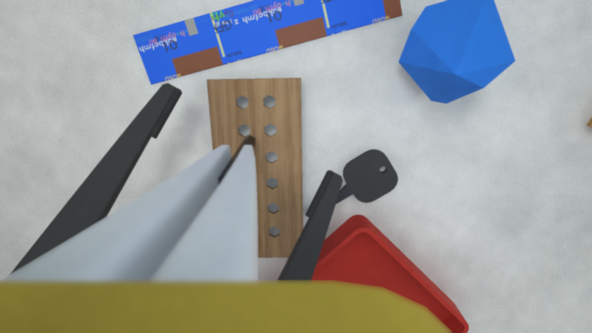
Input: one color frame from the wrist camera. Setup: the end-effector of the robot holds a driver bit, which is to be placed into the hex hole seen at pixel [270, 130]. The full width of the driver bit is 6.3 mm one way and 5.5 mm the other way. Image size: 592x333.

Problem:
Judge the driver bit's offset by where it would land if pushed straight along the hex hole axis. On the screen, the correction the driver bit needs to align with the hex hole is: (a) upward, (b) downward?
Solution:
(a) upward
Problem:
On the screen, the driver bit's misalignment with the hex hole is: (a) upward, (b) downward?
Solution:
(b) downward
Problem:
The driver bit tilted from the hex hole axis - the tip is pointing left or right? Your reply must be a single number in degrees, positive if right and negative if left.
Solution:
0
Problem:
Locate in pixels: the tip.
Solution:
[250, 140]
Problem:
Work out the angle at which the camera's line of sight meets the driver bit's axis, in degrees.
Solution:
14°
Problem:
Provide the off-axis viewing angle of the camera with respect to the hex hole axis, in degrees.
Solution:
11°
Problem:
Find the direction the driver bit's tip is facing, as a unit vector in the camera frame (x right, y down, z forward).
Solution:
[0.00, -0.28, 0.96]
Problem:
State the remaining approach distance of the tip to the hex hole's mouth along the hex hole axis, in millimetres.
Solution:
Can't tell exactly from nearly end-on: about 0 to 15 mm. A look from the side would help.
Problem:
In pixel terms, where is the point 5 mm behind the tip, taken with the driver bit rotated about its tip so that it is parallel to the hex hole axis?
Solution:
[249, 142]
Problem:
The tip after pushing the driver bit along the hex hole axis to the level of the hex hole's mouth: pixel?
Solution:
[250, 139]
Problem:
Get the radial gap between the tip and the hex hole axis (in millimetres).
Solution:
11.7 mm
